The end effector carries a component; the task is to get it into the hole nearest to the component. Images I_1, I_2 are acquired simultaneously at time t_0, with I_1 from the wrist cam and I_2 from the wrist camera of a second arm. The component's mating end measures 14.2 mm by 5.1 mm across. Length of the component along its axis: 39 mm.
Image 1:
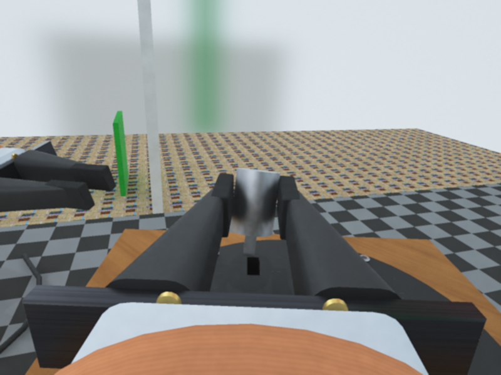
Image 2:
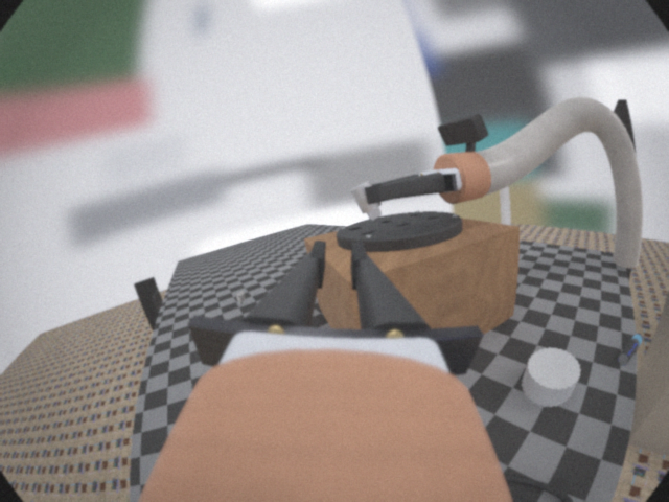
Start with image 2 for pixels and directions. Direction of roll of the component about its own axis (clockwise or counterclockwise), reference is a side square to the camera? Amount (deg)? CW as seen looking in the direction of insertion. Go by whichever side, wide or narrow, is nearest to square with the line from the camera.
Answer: Can't tell exactly from this view: probably between 9° counterclockwise and 47° counterclockwise. A closer look or another angle would help.
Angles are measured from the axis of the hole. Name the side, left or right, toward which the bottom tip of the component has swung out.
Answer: right
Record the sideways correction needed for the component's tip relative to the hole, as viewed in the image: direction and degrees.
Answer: Left, 18°
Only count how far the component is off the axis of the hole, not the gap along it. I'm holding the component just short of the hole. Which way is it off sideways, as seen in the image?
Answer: Right.
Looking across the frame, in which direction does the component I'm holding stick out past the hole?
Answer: To the right.
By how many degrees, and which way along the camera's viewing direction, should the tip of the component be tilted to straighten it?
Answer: 3° toward the camera
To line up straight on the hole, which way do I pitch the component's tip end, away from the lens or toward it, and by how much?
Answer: Toward the lens, 3°
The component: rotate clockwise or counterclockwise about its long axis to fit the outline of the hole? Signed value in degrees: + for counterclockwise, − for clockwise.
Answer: 3
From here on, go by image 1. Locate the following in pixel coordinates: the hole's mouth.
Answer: (253, 265)
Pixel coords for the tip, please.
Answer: (248, 252)
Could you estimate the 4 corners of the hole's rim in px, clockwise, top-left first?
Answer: (247, 257), (259, 257), (260, 275), (247, 274)
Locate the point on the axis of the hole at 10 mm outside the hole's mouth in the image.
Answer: (254, 249)
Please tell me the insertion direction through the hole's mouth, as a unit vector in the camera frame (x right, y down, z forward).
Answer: [-0.05, 0.92, 0.38]
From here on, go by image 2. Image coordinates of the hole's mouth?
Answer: (368, 233)
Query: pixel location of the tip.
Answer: (376, 217)
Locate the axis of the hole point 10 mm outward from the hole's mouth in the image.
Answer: (366, 224)
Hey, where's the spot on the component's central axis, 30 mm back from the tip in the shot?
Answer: (363, 193)
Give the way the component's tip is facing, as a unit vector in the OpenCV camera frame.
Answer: [0.48, 0.85, 0.23]
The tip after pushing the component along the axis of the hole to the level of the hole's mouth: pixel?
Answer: (378, 231)
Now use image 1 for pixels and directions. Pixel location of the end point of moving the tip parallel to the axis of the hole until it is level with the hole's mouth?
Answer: (247, 279)
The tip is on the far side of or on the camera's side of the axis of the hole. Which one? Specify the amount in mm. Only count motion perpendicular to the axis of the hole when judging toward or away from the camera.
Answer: camera's side, 11.2 mm
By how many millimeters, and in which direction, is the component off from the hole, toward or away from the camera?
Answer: 11.2 mm toward the camera
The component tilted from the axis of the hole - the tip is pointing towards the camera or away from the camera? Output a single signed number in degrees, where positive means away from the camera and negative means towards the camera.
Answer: -18
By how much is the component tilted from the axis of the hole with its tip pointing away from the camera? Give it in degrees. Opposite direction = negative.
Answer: -18
